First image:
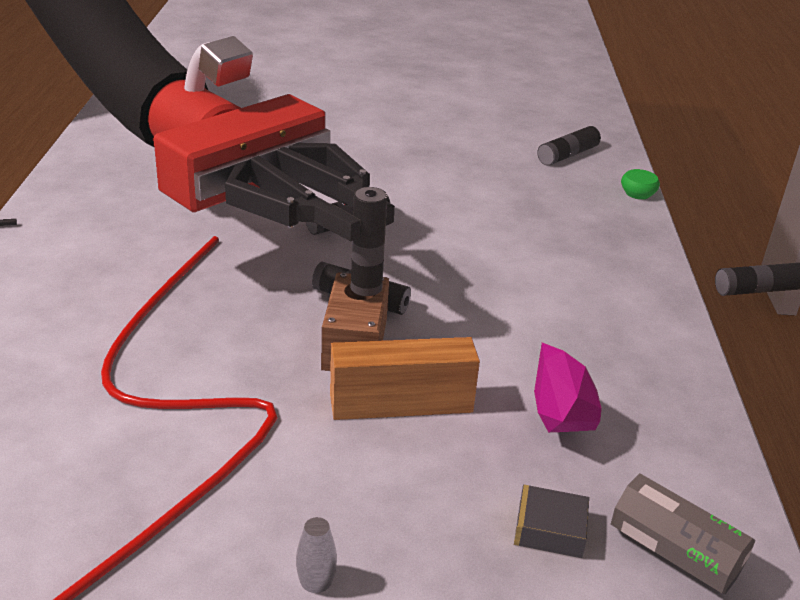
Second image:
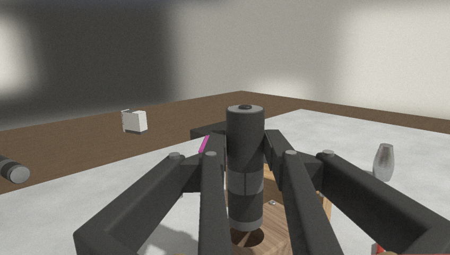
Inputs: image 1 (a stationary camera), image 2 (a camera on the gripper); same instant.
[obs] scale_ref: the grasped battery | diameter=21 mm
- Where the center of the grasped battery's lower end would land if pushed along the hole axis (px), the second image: [245, 228]

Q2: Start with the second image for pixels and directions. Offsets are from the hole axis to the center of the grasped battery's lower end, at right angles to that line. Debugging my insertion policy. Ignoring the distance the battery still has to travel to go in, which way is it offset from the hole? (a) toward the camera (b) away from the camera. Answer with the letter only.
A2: b

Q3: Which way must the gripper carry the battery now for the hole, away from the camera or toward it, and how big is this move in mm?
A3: Toward the camera, 5.6 mm.
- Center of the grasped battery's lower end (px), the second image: [245, 220]

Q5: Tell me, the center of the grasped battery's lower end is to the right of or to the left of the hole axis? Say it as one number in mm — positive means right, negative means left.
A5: -0.4
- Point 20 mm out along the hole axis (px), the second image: [246, 205]

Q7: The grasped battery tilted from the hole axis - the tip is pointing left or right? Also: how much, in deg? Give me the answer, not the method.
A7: 0°
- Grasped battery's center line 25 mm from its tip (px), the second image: [245, 183]
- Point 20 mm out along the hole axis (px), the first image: [361, 265]
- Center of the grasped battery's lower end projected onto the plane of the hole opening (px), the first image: [366, 294]
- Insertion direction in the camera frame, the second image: [0.02, 0.96, 0.28]
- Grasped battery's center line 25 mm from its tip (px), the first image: [367, 255]
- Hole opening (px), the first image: [360, 291]

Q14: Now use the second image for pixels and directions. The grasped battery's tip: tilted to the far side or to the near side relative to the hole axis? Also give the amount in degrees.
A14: 0°
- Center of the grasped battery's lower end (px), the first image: [366, 287]
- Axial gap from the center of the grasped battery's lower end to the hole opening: 5.6 mm
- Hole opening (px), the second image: [246, 234]

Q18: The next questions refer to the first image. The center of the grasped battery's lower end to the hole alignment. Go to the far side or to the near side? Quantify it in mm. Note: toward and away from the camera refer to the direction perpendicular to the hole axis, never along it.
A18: Far side, 4.0 mm

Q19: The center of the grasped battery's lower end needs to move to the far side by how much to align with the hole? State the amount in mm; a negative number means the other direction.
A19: 4.0

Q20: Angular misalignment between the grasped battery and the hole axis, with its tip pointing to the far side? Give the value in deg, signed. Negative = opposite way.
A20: 0
